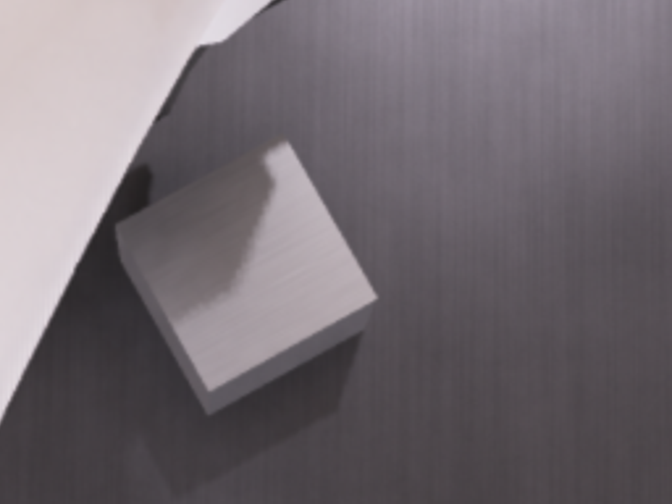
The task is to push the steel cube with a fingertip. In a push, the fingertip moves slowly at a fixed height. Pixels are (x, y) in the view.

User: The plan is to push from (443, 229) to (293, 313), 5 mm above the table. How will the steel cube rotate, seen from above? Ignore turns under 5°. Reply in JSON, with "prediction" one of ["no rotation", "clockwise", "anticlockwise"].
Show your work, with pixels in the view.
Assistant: In the view, it goes mostly left.
The center of mass is at (244, 278). Projected to the push's height, it's at (242, 291).
The push's line passes below the center of mass.
Pushing left, below the center of mass, turns it clockwise.
Answer: {"prediction": "clockwise"}
